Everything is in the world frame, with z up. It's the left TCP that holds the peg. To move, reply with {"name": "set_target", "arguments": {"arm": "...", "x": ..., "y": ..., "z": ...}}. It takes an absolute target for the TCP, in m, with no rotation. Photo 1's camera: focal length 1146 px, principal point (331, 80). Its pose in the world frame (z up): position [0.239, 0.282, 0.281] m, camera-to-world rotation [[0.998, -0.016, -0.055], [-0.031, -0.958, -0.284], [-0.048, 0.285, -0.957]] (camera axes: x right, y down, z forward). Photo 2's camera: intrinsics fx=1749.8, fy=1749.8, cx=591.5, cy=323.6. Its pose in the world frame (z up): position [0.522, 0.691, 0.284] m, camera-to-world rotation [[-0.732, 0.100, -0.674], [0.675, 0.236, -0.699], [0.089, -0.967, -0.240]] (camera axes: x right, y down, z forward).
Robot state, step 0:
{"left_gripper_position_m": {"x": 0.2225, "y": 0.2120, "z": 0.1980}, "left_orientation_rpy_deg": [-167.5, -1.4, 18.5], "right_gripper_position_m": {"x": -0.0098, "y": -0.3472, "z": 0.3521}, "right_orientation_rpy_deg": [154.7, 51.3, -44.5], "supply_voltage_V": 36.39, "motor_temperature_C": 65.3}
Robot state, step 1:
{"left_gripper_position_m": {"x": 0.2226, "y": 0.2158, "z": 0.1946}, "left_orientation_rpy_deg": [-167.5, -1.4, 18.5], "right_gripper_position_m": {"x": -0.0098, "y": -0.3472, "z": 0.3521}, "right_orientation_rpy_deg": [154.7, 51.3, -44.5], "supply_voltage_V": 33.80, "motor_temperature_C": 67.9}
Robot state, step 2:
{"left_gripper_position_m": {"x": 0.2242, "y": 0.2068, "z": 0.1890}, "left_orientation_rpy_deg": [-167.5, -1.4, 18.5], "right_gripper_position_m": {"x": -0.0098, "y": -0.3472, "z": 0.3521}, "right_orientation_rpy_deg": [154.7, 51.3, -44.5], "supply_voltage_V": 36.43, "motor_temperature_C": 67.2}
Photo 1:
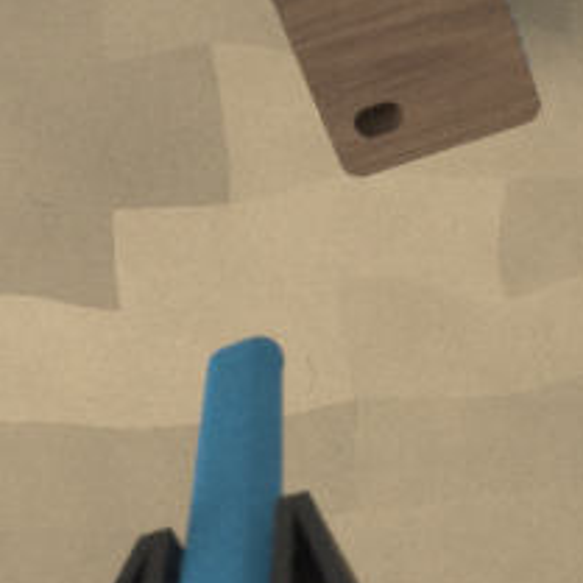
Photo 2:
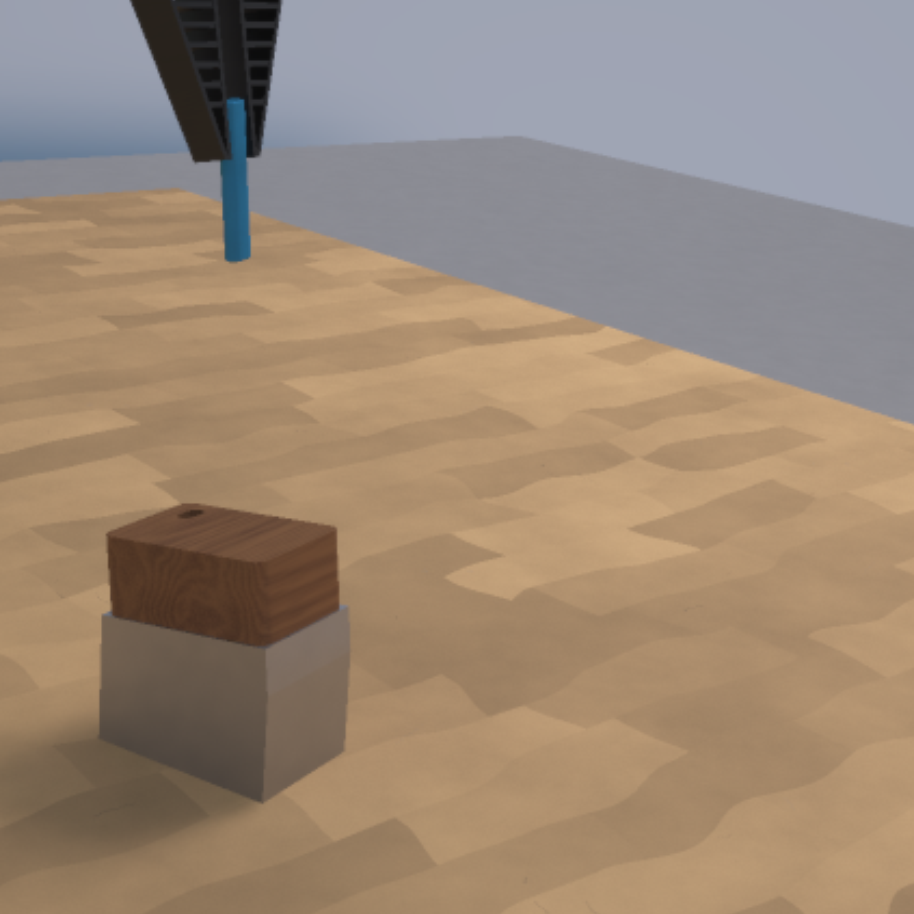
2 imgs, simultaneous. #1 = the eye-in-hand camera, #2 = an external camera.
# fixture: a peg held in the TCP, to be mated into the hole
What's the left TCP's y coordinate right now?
0.2068
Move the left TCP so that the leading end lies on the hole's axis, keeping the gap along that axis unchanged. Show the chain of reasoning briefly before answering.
Now at {"x": 0.2242, "y": 0.2068, "z": 0.1890}
Move by {"x": 0.0188, "y": -0.0065, "z": -0.0014}
x: 0.2242 + 0.0188 = 0.2430
y: 0.2068 - 0.0065 = 0.2003
z: 0.1890 - 0.0014 = 0.1876
Final answer: {"name": "set_target", "arguments": {"arm": "left", "x": 0.2430, "y": 0.2003, "z": 0.1876}}
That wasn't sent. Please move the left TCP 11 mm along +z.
{"name": "set_target", "arguments": {"arm": "left", "x": 0.2242, "y": 0.2068, "z": 0.2000}}
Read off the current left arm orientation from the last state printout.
[-167.5, -1.4, 18.5]
